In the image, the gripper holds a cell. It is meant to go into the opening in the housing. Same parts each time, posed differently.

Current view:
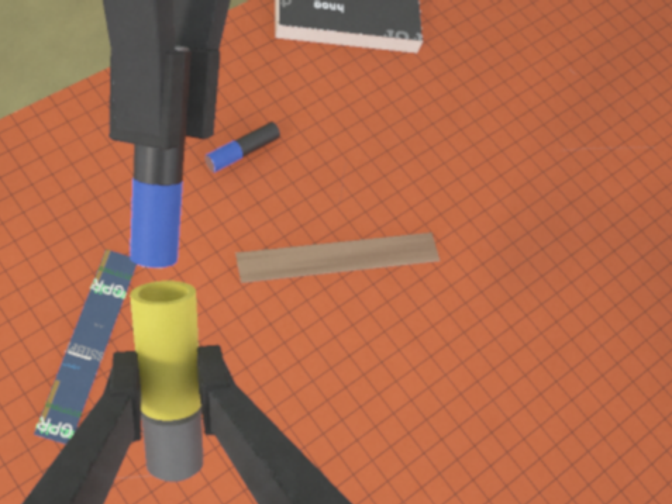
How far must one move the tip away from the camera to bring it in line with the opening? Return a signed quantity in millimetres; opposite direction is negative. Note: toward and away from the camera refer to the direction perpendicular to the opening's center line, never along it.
-3.2

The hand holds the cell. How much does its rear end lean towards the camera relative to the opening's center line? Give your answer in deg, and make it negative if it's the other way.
1

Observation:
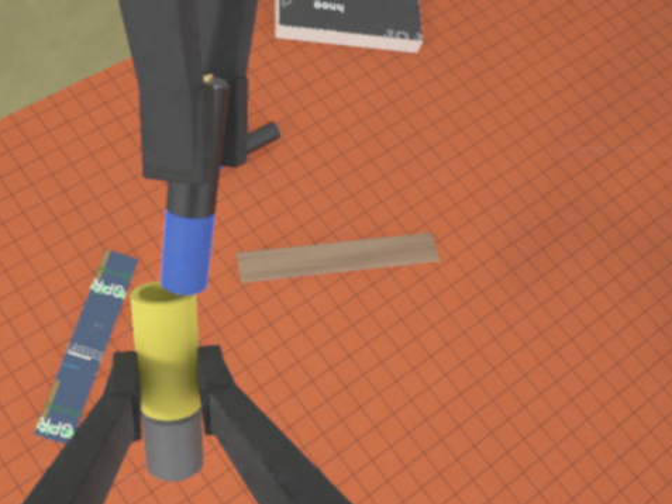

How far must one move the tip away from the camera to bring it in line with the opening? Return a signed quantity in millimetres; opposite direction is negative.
-1.5

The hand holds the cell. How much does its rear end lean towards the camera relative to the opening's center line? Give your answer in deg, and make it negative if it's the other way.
8

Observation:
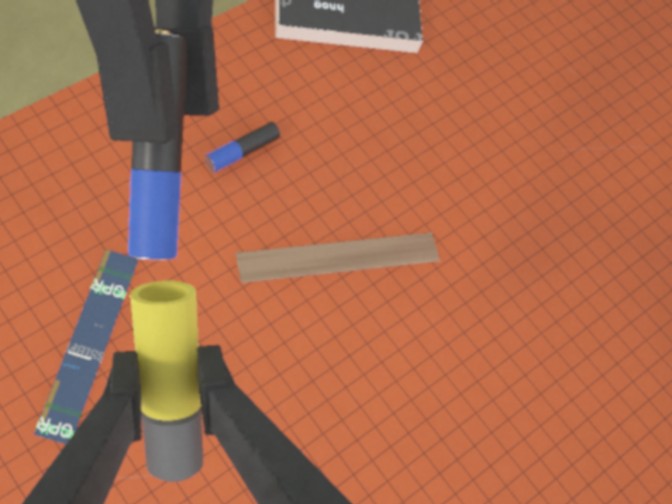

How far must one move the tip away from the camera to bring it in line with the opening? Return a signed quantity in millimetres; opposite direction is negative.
0.4

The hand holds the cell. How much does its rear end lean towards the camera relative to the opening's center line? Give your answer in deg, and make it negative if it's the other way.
-11

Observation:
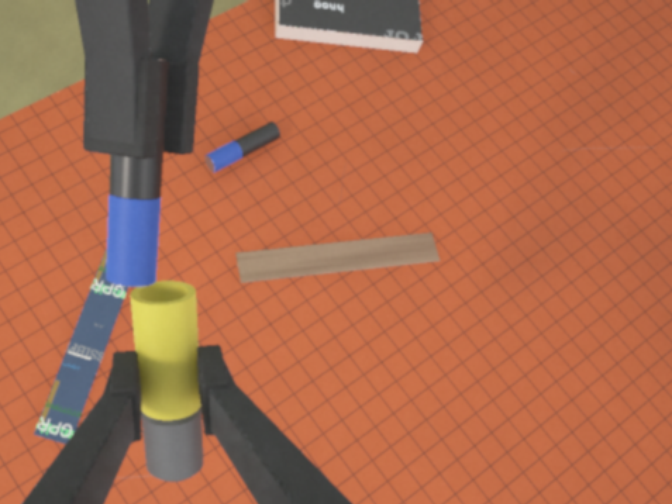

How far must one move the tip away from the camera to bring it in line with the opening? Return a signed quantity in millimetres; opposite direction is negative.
4.2

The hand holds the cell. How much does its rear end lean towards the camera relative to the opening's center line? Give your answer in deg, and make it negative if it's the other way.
-4

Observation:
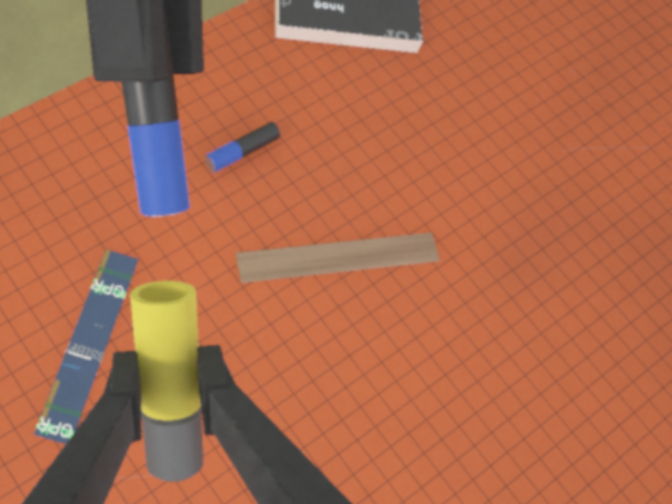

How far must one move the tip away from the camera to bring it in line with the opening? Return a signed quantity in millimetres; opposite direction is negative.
-0.4

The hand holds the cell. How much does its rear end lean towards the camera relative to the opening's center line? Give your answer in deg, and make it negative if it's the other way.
-5
